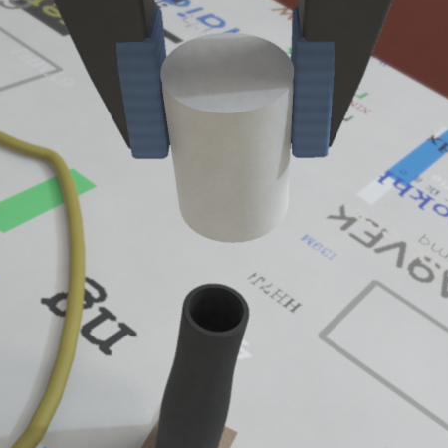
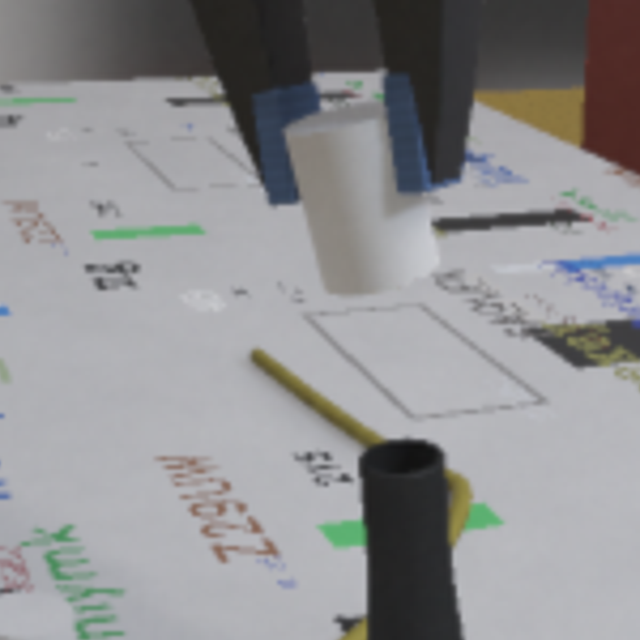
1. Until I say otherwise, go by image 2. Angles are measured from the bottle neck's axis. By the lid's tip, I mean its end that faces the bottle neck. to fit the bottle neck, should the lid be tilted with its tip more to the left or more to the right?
left

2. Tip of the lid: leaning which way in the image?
Right

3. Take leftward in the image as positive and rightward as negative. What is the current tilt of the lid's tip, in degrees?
-9°

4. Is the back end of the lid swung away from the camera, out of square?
Yes

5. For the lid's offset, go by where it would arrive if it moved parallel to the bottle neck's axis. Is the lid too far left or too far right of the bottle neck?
left

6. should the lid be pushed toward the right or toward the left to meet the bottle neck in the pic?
toward the right

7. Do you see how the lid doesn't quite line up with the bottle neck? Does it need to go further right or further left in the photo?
It needs to go further right.
